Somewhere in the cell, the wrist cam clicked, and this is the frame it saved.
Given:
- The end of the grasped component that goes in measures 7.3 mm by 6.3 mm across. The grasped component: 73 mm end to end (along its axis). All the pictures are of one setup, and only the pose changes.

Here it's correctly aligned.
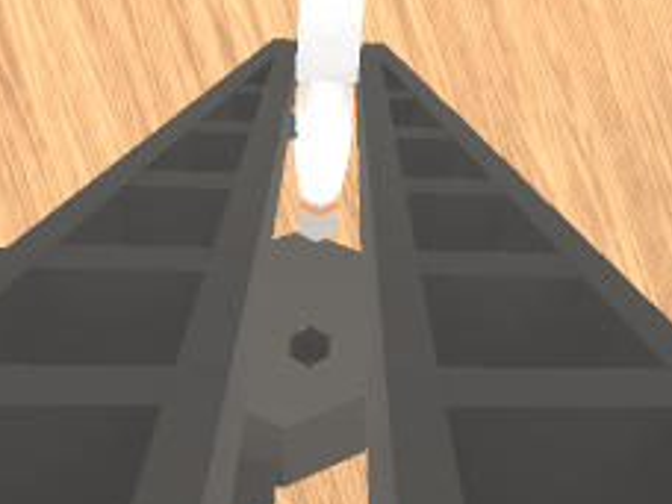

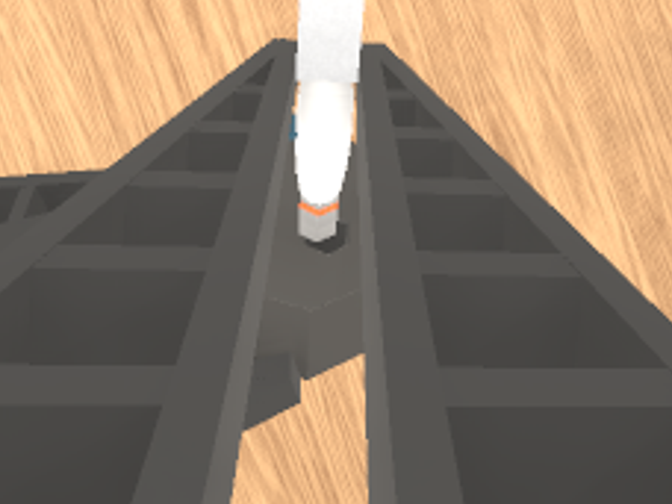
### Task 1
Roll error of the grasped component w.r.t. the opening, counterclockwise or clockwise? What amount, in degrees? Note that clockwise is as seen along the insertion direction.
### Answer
clockwise, 5°

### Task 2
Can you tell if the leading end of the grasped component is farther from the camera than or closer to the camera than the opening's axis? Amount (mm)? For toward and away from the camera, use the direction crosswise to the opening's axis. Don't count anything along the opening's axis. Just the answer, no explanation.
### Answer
closer, 1 mm

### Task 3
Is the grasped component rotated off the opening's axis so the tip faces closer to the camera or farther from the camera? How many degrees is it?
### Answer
0°

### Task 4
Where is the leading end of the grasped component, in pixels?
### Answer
[317, 225]

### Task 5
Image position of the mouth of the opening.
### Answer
[327, 233]

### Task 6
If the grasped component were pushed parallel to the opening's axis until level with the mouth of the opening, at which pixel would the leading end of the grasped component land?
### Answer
[316, 237]

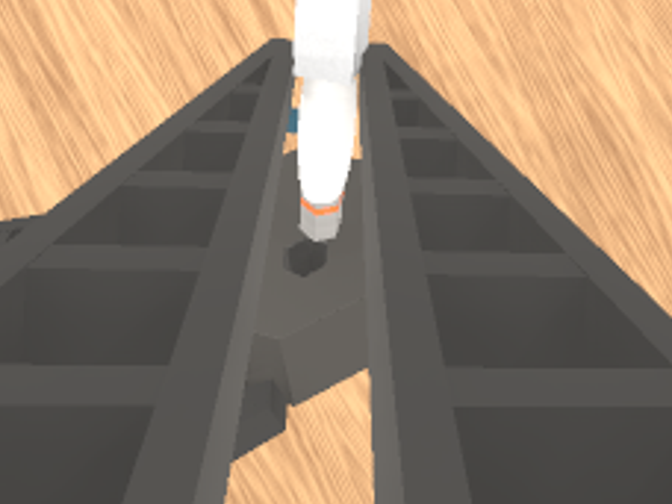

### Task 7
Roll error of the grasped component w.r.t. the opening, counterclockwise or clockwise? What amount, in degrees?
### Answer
clockwise, 14°

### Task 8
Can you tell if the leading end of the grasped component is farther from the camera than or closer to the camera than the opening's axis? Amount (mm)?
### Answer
farther, 1 mm

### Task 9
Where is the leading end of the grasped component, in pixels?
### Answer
[320, 225]

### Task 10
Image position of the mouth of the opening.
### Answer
[305, 255]

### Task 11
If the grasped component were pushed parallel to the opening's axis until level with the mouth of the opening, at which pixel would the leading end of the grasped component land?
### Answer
[323, 243]

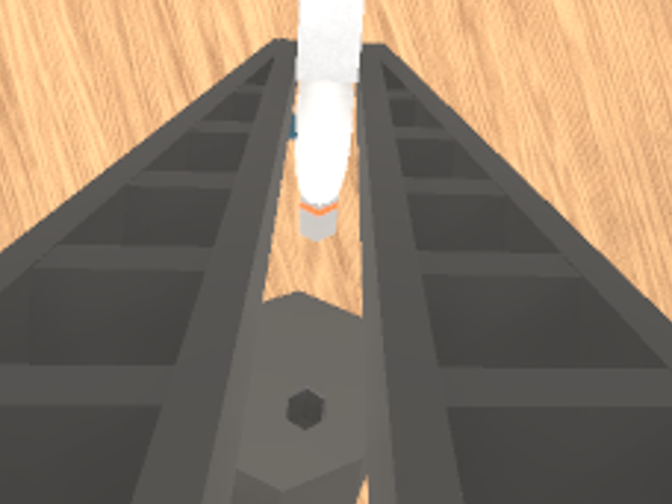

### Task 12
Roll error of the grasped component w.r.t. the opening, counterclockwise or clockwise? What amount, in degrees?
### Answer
counterclockwise, 1°

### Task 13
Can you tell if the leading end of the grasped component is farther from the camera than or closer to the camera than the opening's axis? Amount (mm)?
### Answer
closer, 2 mm

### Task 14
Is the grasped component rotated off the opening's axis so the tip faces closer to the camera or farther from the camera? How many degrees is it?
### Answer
0°

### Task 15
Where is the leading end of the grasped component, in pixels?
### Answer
[317, 225]

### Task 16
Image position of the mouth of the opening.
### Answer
[306, 408]

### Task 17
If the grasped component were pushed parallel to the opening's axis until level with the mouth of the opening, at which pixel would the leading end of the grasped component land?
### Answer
[293, 418]

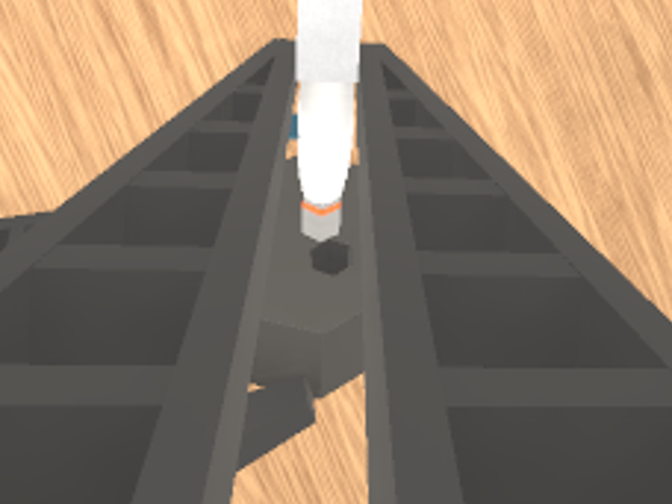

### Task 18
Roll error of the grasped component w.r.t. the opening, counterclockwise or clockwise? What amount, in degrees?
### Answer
clockwise, 10°

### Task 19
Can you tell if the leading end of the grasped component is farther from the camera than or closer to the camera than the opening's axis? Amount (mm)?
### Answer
closer, 3 mm

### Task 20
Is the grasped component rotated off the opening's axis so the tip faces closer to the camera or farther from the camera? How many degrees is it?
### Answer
0°

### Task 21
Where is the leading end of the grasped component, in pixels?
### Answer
[321, 225]

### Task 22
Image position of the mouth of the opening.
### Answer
[331, 255]

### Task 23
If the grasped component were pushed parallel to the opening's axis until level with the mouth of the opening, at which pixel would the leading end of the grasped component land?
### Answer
[318, 269]

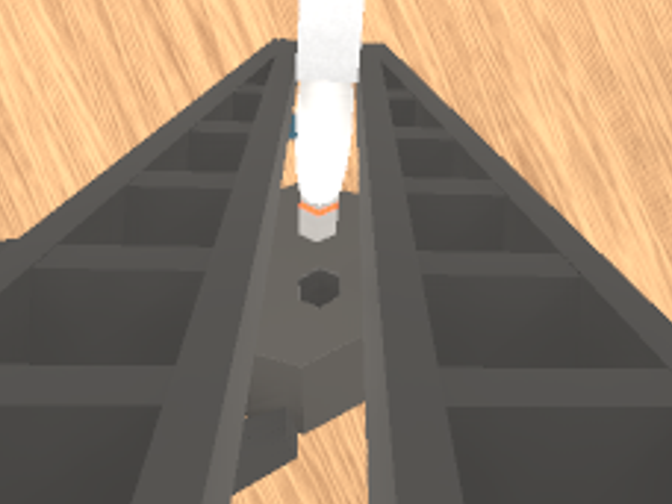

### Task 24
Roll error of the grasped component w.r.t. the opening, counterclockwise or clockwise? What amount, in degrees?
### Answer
clockwise, 4°

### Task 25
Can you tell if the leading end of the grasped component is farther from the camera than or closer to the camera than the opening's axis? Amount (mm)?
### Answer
0 mm

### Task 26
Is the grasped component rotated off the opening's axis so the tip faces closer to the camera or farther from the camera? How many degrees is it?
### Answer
farther, 2°

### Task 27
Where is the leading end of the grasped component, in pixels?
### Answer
[317, 225]

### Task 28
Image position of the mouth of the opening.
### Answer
[319, 286]

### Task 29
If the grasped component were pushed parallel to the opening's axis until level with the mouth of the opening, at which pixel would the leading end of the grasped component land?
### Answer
[319, 286]

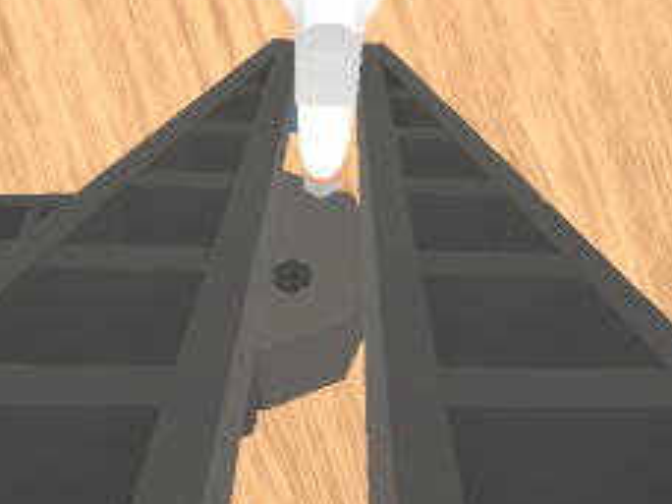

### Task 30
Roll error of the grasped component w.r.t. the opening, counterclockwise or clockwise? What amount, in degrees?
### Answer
0°

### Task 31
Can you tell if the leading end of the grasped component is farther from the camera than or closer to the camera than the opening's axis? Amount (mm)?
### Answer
farther, 4 mm

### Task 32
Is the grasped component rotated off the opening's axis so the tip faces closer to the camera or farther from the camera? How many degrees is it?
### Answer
farther, 20°

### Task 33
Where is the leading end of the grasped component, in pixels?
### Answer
[321, 180]

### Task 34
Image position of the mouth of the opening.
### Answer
[291, 274]

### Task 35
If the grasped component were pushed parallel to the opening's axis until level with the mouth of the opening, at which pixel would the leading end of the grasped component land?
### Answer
[316, 257]

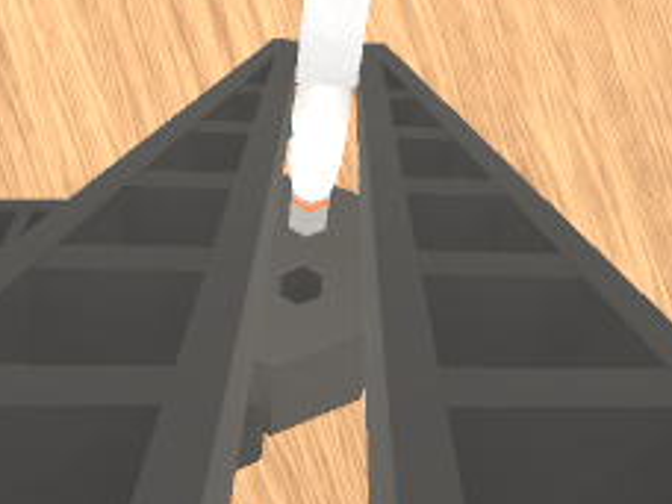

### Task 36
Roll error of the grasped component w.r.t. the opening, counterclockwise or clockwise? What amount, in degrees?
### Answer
0°

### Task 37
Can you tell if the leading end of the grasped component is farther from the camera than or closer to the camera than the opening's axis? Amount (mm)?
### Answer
farther, 5 mm

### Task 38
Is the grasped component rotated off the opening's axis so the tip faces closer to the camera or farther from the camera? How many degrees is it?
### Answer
farther, 4°

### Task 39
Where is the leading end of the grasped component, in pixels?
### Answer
[307, 219]

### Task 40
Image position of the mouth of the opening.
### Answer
[301, 283]

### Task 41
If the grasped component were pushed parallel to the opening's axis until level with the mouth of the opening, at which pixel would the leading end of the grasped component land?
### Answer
[305, 257]
